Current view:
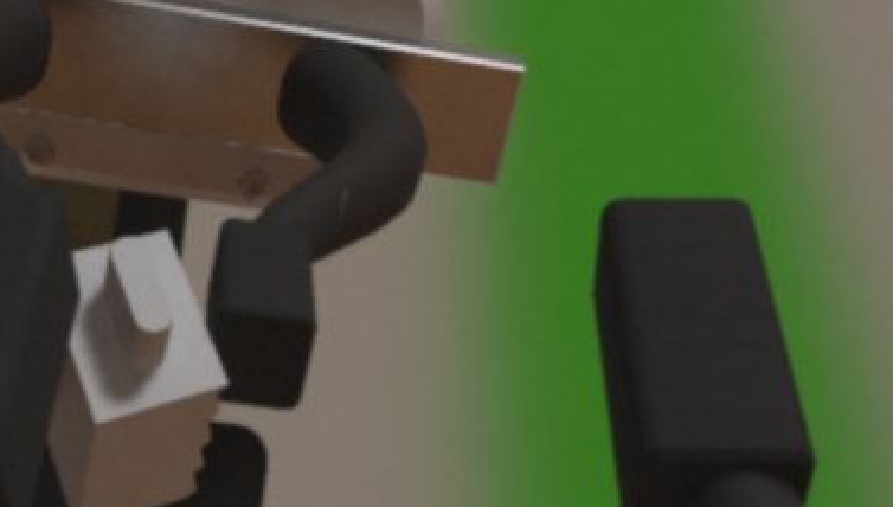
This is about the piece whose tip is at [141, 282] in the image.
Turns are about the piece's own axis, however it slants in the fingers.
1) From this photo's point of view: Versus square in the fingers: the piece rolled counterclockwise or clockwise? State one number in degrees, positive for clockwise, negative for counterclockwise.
-26

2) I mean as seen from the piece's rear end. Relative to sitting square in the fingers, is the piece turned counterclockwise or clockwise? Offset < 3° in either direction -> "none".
Clockwise
